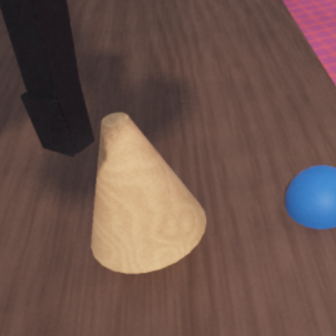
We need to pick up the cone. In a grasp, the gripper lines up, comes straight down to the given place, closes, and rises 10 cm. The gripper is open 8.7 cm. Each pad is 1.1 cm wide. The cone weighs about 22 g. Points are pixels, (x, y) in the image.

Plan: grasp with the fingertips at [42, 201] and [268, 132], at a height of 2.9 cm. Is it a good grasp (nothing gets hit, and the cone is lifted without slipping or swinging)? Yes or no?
Yes
